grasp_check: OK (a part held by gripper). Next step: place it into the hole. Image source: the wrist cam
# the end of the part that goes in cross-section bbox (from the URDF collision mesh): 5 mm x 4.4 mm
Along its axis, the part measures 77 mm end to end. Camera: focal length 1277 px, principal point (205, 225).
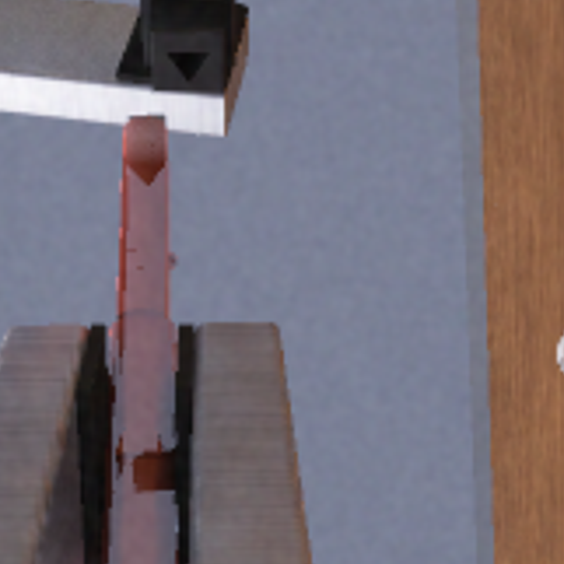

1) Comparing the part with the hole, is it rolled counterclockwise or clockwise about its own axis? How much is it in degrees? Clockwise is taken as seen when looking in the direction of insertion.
Unclear from this view: probably between 6° clockwise and 21° counterclockwise. I'd look again from closer, or from another side.
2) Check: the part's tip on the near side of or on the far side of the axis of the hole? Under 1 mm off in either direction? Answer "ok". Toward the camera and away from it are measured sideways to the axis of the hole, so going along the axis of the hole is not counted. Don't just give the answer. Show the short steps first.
Leading end at (147, 122), hole at (188, 63)
Gap along the axis ≈ 9.4 mm
Pushed straight in, it lands at (149, 76)
Its miss has a component of 14.7 px to the far side
Scale that way ≈ 5.91 px/mm
Offset = 14.7 / 5.91 = 2.5 mm
So: Far side
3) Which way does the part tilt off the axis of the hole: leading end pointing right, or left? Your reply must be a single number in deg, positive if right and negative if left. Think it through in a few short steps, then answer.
Leading end at (147, 122)
50 mm back along its center line: (142, 439)
If it were straight, that would be at (134, 440)
The difference has a component of 8.5 px right
At about 9.83 px/mm, that's 8.5 / 9.83 = 0.9 mm
Its back end leans asin(0.9 / 50) = 1° that way, so its leading end points left
So: -1
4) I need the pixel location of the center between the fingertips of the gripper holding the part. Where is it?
(145, 410)
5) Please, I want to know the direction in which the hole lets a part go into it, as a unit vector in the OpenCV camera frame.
[0.00, -0.71, 0.71]
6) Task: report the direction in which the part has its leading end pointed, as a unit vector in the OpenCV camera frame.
[-0.02, -0.70, 0.71]
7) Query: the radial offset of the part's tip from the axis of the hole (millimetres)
5.8
